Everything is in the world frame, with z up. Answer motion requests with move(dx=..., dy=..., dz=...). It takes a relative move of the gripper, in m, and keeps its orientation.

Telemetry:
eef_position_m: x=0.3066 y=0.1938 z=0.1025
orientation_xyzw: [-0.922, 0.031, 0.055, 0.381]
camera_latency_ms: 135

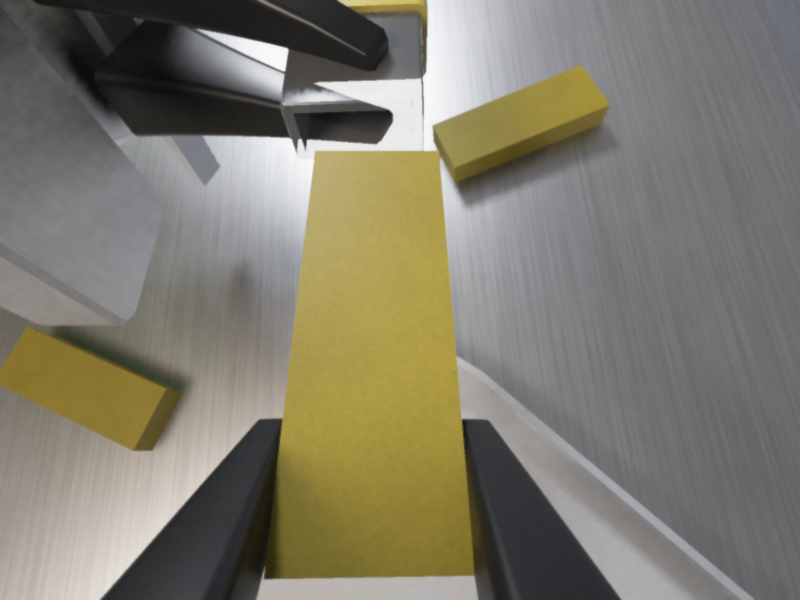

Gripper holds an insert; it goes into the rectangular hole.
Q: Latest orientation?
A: [-0.922, 0.031, 0.055, 0.381]
